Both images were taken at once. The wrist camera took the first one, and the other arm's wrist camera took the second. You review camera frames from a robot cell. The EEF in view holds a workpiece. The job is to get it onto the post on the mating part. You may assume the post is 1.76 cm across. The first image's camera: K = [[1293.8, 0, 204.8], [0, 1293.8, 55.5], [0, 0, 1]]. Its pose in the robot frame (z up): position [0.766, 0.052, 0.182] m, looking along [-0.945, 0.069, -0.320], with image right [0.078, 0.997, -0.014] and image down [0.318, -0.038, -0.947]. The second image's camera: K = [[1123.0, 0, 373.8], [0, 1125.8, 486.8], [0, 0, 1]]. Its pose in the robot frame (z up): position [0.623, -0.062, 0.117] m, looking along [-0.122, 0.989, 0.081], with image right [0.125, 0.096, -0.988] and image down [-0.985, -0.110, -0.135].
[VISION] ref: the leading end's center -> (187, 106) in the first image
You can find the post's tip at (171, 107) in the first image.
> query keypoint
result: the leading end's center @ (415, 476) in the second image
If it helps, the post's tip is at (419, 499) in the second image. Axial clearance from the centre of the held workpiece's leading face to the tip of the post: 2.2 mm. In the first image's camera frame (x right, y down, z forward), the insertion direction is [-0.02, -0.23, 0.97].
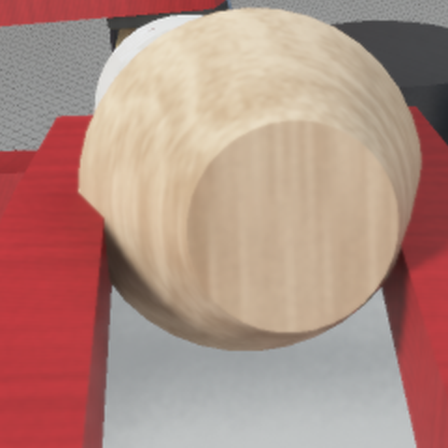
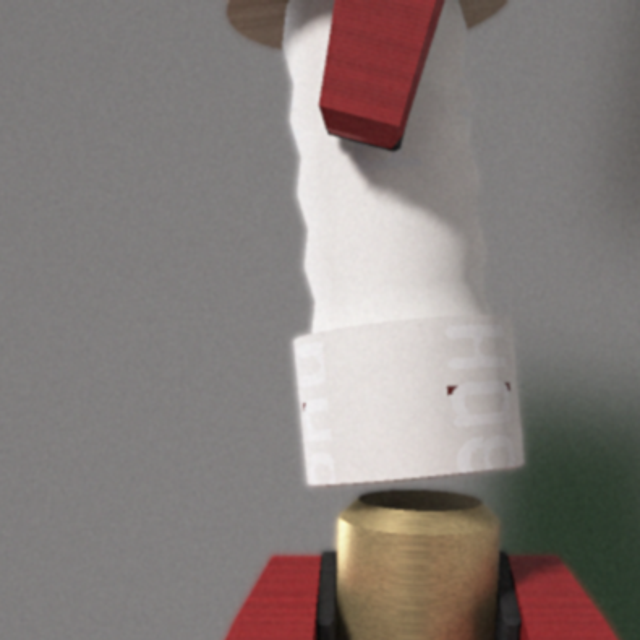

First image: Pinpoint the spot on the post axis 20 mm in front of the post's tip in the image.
(170, 153)
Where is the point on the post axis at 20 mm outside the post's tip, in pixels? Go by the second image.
(426, 313)
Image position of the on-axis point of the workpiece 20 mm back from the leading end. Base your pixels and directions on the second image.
(398, 294)
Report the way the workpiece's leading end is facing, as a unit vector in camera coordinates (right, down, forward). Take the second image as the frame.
[0.10, 0.99, 0.04]
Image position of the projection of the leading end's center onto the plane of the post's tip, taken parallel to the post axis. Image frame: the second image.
(415, 495)
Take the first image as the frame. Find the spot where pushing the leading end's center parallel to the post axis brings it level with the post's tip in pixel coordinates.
(187, 102)
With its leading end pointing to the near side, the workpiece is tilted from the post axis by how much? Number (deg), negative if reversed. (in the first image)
-8
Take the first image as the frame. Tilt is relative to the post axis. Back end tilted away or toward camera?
toward
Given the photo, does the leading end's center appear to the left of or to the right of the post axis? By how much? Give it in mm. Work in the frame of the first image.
2.1 mm right
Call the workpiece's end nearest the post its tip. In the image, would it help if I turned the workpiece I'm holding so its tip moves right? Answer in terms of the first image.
Yes
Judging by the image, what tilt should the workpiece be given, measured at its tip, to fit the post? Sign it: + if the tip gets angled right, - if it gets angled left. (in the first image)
6°
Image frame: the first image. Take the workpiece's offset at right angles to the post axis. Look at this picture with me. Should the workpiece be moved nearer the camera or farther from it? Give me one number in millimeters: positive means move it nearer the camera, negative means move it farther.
-0.7 mm
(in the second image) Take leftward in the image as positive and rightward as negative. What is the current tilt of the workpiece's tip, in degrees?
-7°
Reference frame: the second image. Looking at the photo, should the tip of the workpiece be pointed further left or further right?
It should be pointed further left.
